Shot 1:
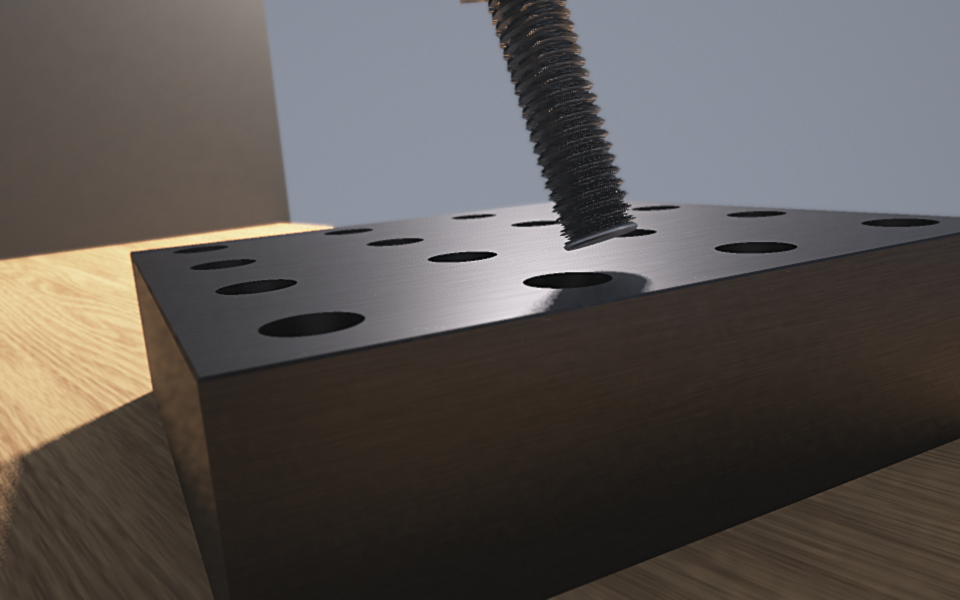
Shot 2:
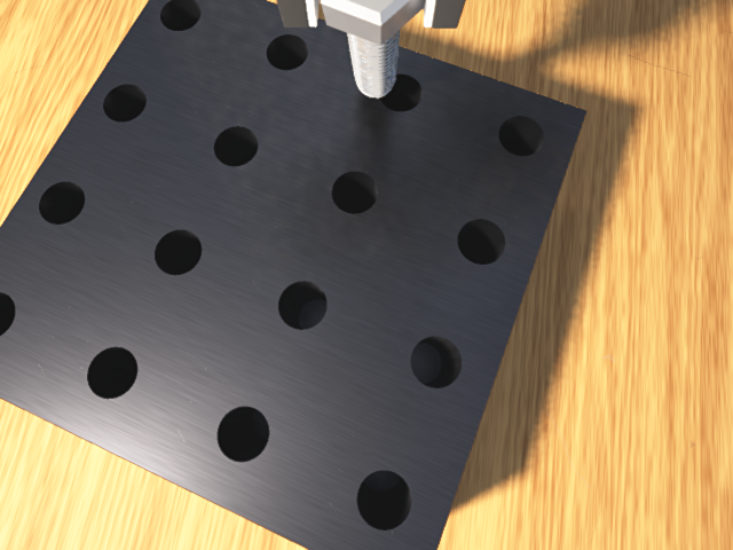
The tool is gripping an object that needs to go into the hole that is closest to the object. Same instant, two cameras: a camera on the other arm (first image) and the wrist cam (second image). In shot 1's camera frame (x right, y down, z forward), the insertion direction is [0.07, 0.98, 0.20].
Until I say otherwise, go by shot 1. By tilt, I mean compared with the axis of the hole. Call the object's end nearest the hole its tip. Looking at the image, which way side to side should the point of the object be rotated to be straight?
Left

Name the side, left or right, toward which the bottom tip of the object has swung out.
right
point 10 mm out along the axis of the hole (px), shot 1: (564, 228)
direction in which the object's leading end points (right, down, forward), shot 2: [0.04, -0.10, 0.99]
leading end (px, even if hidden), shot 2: (375, 77)

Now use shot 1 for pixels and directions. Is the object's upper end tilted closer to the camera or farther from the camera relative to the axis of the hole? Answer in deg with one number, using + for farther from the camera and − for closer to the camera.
+12

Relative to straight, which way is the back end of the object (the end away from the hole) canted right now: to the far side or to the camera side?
Far side
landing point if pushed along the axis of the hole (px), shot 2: (375, 88)
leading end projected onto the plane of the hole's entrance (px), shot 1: (602, 271)
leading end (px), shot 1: (601, 239)
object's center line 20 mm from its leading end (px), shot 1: (571, 146)

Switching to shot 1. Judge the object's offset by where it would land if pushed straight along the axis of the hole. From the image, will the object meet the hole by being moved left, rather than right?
Yes

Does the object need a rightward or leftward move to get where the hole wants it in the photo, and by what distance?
Leftward, 7.1 mm
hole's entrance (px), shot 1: (567, 279)

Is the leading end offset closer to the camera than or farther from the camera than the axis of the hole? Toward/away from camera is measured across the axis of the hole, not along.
farther

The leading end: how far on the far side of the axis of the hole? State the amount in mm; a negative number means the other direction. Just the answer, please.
+7.5
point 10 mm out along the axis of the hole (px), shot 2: (402, 75)
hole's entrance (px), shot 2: (400, 92)
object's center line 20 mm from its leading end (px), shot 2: (374, 54)
